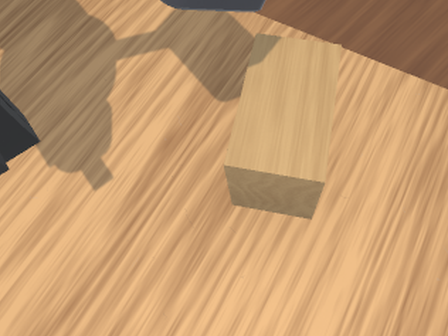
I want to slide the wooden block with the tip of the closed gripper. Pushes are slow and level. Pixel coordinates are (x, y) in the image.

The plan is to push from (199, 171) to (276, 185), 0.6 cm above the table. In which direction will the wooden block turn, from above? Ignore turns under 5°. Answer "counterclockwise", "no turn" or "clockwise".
counterclockwise
